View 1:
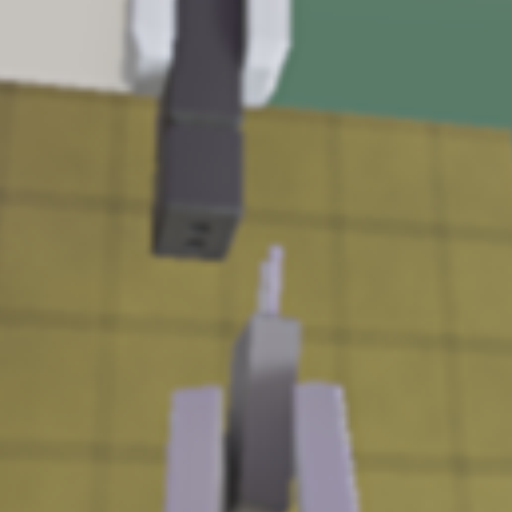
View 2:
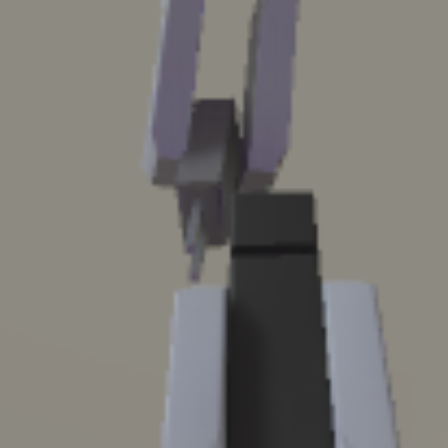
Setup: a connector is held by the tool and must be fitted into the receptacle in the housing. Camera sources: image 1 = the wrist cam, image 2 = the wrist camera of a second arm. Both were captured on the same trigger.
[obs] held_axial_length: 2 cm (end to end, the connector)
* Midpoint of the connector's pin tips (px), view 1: (270, 256)
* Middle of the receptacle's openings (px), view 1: (195, 237)
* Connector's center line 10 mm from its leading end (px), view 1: (262, 381)
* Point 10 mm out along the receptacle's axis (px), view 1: (193, 366)
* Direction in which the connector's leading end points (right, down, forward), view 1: [0.07, -0.75, 0.66]
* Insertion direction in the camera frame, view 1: [-0.01, -0.77, 0.63]
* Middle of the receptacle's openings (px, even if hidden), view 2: (273, 240)
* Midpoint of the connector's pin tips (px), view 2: (191, 263)
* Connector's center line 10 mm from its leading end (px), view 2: (206, 189)
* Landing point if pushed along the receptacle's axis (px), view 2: (191, 264)
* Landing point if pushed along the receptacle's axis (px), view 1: (270, 254)
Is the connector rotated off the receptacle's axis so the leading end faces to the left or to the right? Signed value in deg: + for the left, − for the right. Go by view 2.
5
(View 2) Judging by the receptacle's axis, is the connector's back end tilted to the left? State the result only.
No
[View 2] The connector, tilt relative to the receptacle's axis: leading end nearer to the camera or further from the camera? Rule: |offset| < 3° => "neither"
neither
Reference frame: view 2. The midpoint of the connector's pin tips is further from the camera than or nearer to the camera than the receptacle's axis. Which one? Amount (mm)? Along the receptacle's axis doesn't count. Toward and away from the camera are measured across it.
2 mm further
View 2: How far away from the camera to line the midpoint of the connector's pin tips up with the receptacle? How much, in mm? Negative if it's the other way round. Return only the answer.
-2
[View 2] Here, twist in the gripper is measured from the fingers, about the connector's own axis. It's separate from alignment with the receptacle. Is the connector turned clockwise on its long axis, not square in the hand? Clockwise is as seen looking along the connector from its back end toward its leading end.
Yes
